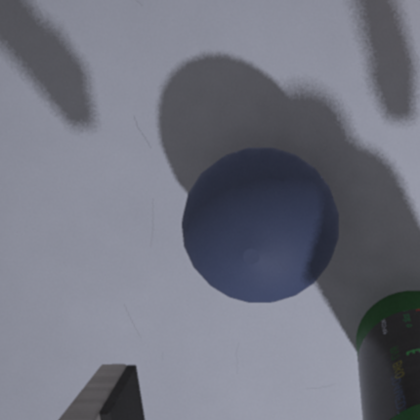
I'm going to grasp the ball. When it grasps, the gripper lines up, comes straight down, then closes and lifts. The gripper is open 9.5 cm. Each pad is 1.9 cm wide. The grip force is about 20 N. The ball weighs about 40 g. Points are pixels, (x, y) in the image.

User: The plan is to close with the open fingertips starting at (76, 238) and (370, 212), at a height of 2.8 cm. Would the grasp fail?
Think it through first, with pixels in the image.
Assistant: Way in: clear.
The fingers overlap it by 2.2 cm from their tips.
Width at the pads: 4.9 cm
Once gripped, the pads press on it about 10° from head-on.
Weight: about 40 g
Center of mass: (261, 225), 0.2 cm horizontally from the middle of where it's gripped
The pads can hold that.
Answer: No.
